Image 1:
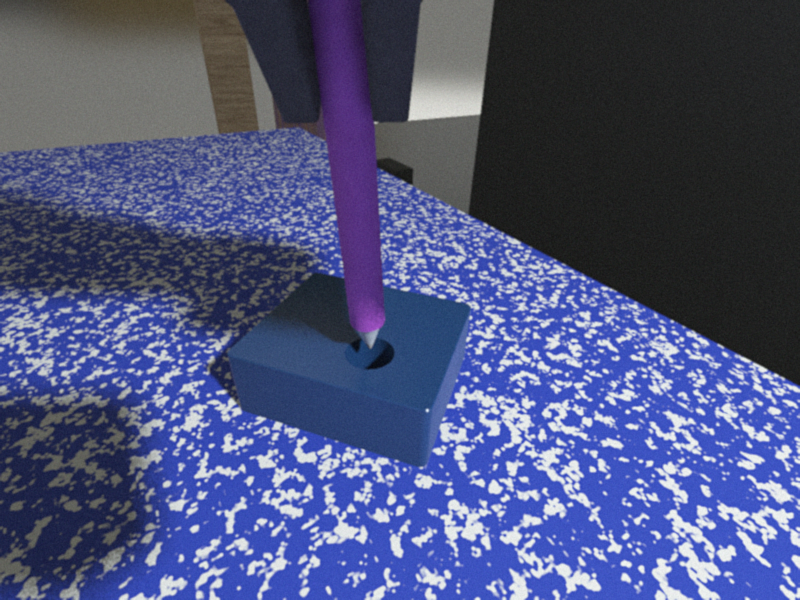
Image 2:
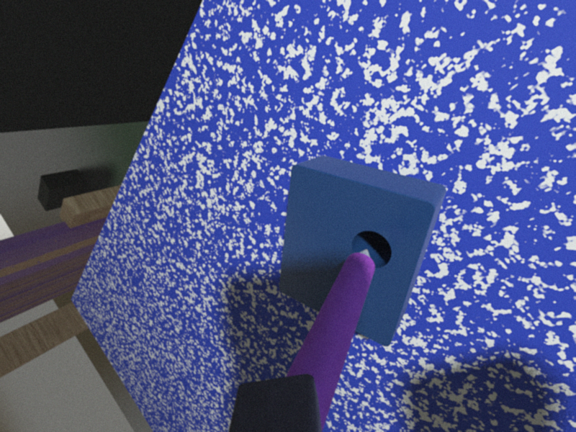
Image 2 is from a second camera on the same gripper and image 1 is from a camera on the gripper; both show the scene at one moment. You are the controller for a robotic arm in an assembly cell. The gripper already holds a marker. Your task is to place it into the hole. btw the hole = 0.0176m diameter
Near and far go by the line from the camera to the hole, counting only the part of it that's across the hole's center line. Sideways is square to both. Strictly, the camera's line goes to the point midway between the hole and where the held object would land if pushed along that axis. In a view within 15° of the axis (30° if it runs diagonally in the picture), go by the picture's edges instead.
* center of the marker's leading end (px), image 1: [370, 347]
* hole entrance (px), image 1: [369, 352]
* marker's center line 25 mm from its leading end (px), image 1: [365, 294]
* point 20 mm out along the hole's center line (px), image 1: [369, 305]
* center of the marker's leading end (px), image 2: [366, 250]
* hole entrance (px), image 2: [370, 249]
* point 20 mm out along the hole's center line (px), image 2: [352, 270]
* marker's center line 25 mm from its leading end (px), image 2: [353, 280]
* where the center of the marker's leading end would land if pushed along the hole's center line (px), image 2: [367, 249]
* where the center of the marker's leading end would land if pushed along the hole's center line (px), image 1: [370, 349]

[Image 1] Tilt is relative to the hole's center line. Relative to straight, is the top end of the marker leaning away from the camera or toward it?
It leans 9 degrees toward the camera.

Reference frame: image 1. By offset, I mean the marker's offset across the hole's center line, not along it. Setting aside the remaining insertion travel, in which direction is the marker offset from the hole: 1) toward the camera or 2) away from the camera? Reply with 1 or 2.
2

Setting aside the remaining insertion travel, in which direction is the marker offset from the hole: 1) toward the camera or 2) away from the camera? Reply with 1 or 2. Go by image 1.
2

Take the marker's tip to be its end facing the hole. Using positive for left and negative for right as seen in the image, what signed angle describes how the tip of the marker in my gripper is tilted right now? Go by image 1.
-3°

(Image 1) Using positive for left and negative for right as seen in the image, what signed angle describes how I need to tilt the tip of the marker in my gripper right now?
3°
